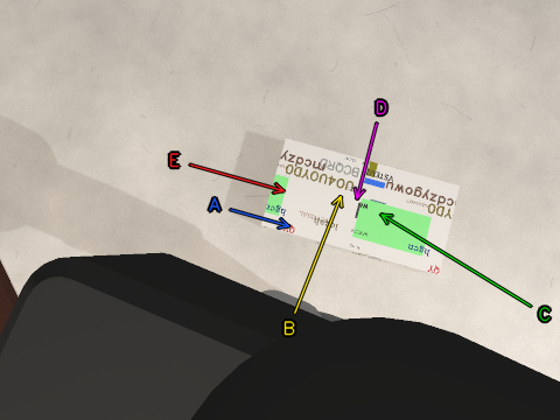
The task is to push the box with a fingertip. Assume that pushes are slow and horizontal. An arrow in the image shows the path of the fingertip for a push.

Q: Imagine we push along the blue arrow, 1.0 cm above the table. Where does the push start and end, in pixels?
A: From (230, 209) to (288, 225)

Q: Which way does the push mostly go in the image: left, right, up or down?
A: right

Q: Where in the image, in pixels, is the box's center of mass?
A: (355, 208)

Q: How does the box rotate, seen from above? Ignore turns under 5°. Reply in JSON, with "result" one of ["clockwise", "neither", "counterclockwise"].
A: {"result": "counterclockwise"}
